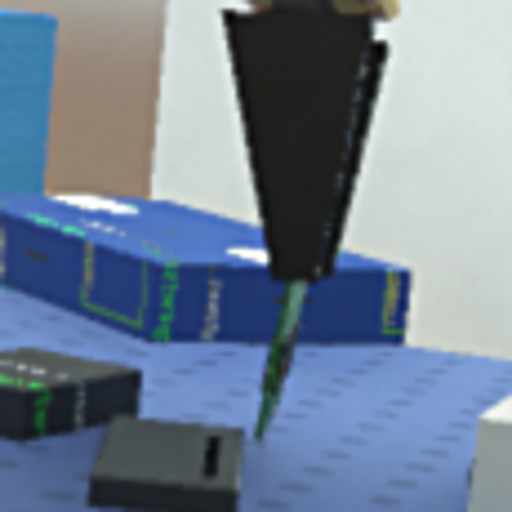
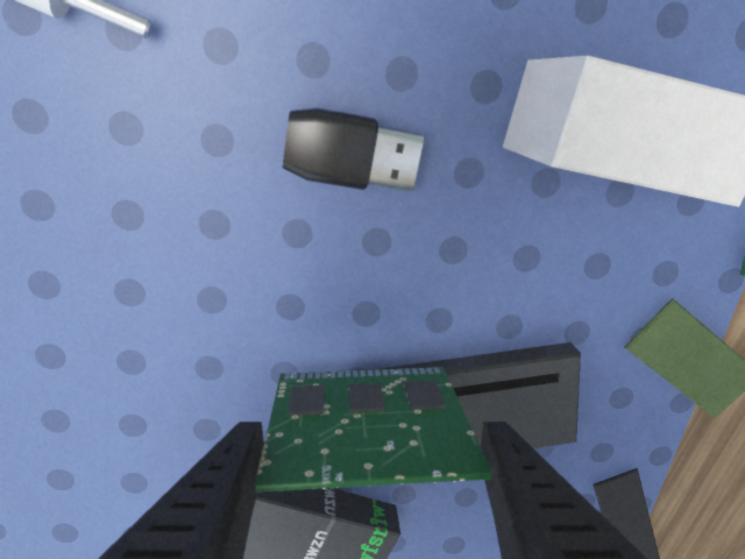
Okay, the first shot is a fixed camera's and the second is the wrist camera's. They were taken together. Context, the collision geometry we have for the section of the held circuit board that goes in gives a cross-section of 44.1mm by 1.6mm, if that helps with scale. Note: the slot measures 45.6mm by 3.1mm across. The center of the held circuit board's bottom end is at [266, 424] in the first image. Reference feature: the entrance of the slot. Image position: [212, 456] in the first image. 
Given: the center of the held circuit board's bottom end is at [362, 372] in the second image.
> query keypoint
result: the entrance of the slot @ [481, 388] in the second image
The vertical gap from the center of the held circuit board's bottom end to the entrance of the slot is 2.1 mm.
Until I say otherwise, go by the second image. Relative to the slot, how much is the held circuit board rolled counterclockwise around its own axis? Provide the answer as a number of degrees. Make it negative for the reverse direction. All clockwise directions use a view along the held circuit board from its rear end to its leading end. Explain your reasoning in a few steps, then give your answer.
Across its leading end, its midline runs from [281, 375] to [441, 369]
Matched to the slot, that would run from [282, 383] to [441, 362]
So it's rolled about 6° clockwise
Final answer: -6
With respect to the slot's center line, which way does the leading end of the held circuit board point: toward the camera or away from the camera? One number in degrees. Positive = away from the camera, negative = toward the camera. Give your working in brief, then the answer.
Leading end at [362, 372]
30 mm back along its center line: [369, 432]
If it were straight, that would be at [372, 444]
The difference has a component of 11.7 px toward the camera
At about 3.8 px/mm, that's 11.7 / 3.8 = 3.1 mm
Its rear end leans asin(3.1 / 30) = 6° that way, so its leading end points away from the camera
Final answer: 6
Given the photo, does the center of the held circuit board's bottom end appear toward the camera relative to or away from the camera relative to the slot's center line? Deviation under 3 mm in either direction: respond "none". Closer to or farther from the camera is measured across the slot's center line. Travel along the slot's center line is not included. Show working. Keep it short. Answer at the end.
The second image: leading end at [362, 372], slot at [481, 388]
The first image: leading end at [266, 424], slot at [212, 456]
Let g be the gap along the axis, d the offset away from the second image's camera, and s the offset to the right in the second image
s ≈ -29.9 mm
In the second image it looks -17.2 mm out along the axis: 0.6 g + 0.79 d + 0.13 s = -17.2
In the first image it looks 8.9 mm out along the axis: 0.98 g - 0.04 d - 0.2 s = 8.9
Solving: g = 2.2 mm, d = -18.5 mm
Final answer: toward
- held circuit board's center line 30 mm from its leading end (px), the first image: [292, 300]
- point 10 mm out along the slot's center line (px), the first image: [216, 412]
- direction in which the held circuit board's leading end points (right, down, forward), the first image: [-0.21, 0.96, 0.16]
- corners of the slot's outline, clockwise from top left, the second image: [402, 395], [559, 372], [558, 382], [403, 404]
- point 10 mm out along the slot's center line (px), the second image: [491, 409]
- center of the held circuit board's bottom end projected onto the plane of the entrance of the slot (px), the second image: [362, 368]
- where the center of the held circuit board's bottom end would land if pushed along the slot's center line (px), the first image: [266, 432]
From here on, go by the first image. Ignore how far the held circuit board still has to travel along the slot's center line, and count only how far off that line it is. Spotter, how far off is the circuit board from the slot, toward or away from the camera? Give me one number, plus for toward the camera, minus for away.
-33.1 mm
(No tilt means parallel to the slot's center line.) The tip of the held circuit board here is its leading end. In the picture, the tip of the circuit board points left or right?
left
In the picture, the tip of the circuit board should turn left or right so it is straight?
right
